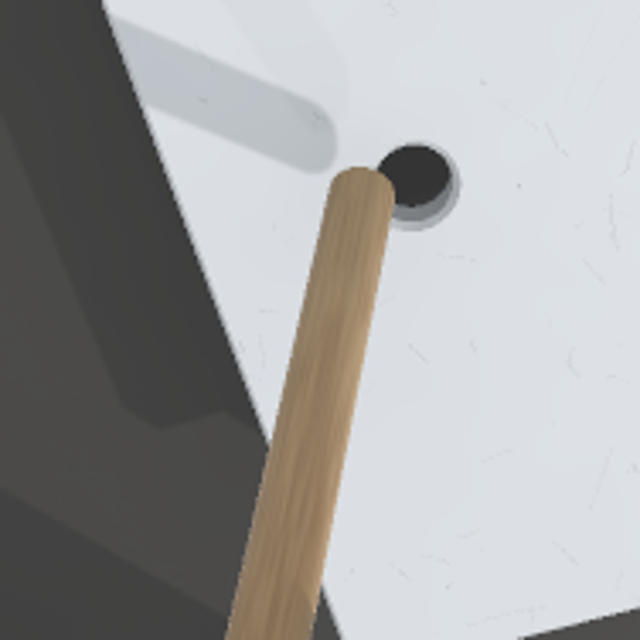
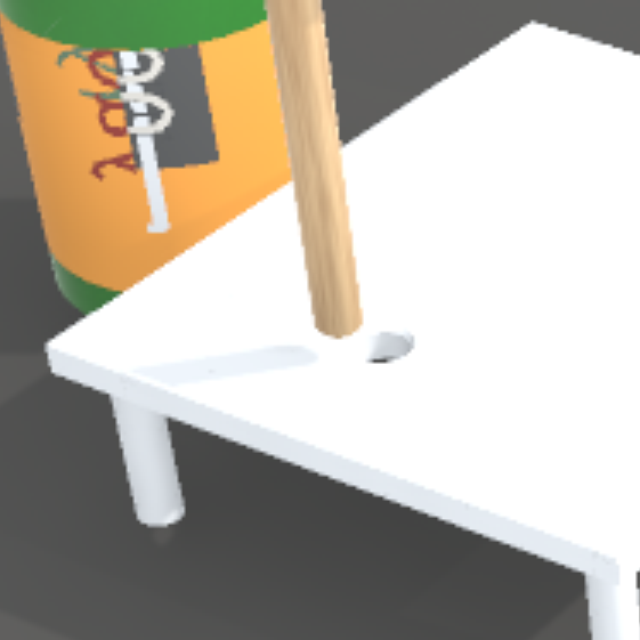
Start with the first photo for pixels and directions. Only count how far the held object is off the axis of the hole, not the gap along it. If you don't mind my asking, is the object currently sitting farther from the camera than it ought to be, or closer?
closer
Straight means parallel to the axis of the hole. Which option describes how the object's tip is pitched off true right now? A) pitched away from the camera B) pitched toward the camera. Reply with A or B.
B
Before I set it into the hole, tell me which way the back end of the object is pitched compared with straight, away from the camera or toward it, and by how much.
Away from the camera by 14°
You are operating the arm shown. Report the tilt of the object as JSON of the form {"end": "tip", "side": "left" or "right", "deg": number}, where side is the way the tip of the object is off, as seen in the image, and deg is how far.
{"end": "tip", "side": "right", "deg": 8}
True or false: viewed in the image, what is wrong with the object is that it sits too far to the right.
False
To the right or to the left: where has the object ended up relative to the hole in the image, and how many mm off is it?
To the left, 3.9 mm
